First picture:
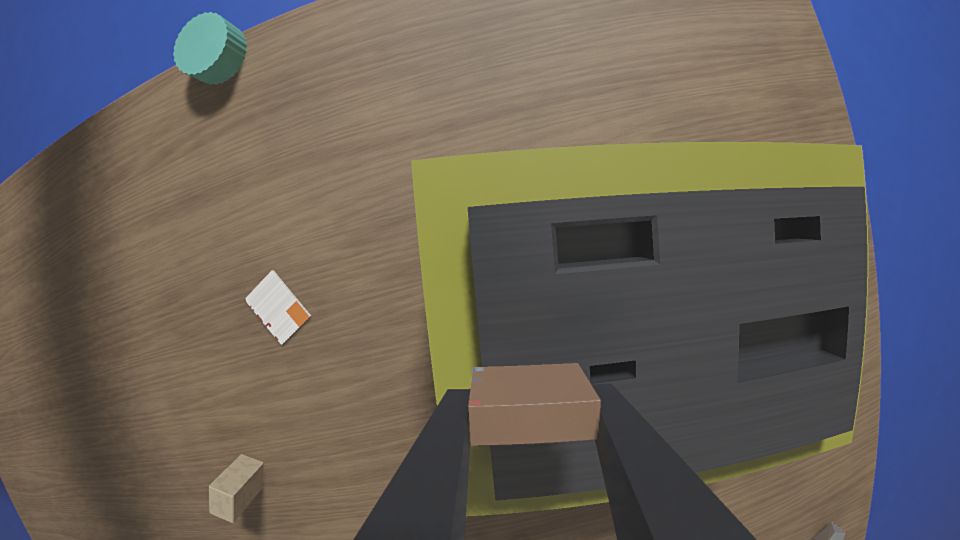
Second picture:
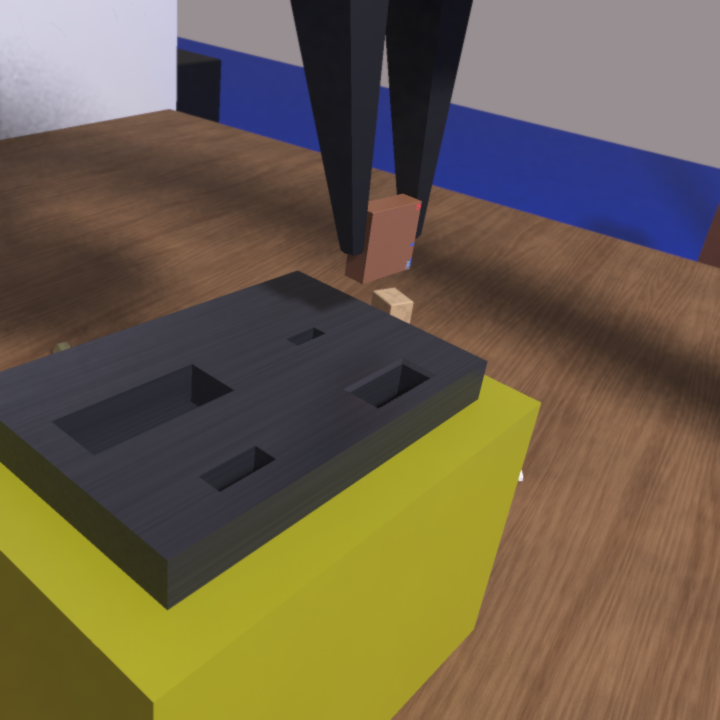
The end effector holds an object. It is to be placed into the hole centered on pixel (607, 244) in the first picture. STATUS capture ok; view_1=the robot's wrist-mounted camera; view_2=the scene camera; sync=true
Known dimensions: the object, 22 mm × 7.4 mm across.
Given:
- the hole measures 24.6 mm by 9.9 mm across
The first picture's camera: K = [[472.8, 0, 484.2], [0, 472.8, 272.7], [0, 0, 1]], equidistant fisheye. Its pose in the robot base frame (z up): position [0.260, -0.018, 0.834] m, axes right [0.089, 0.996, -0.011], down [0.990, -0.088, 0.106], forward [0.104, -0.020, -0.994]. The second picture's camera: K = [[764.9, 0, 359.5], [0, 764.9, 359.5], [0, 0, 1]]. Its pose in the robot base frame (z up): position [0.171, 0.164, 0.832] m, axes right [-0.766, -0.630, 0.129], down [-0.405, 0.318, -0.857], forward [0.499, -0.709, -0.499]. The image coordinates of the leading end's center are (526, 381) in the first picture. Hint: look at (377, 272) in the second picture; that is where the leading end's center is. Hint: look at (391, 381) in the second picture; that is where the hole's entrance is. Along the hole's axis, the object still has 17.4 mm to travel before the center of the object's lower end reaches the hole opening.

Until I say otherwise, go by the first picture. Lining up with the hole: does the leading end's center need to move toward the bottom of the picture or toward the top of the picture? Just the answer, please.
up
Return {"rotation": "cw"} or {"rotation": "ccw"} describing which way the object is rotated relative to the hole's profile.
{"rotation": "cw"}
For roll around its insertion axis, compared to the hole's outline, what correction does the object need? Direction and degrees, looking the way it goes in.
Counterclockwise 3°
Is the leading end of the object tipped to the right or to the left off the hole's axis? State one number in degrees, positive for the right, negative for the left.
0
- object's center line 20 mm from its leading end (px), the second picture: (387, 209)
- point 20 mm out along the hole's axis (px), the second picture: (402, 318)
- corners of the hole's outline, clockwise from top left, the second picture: (349, 389), (403, 360), (430, 374), (378, 405)
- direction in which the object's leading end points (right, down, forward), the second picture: [-0.13, 0.86, 0.50]
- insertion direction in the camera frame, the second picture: [-0.13, 0.86, 0.50]
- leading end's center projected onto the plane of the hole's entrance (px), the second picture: (370, 322)
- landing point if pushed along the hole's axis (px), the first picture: (520, 358)
